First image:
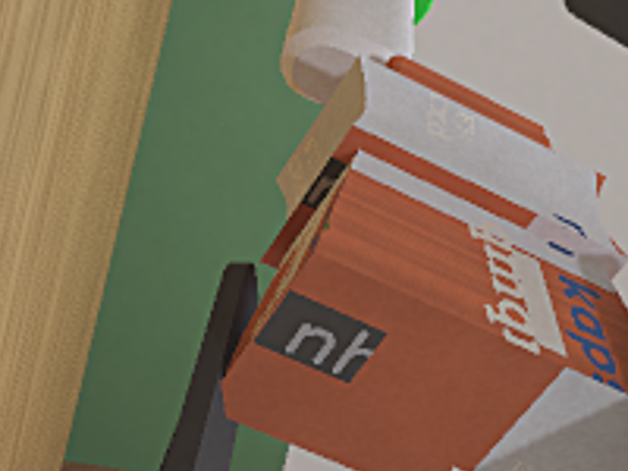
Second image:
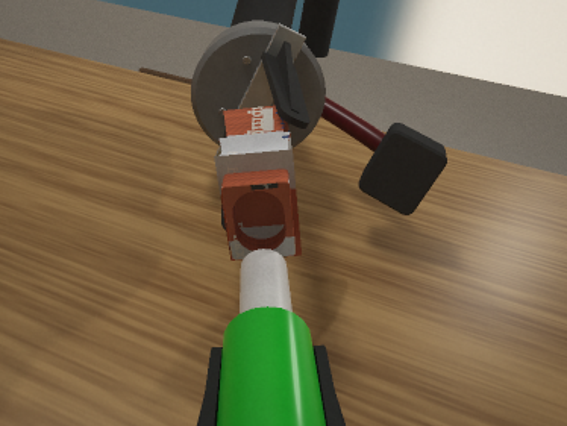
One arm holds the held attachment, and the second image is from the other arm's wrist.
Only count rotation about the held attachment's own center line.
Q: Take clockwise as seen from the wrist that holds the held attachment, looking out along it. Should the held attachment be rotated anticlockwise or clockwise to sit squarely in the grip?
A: anticlockwise
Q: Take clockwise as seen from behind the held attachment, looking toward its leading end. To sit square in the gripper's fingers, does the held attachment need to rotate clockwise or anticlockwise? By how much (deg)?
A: anticlockwise, 32 degrees
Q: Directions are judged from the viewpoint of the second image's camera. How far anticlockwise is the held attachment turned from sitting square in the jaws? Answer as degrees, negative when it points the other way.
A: 32
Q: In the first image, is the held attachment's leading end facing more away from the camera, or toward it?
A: away
